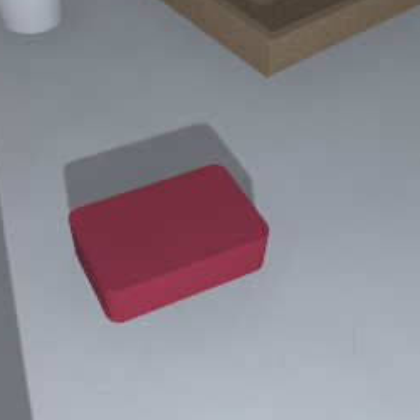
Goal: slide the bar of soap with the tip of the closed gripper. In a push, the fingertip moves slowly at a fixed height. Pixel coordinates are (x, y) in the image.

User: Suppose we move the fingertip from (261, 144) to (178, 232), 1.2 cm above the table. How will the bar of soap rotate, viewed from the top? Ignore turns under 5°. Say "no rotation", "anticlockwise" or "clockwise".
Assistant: no rotation
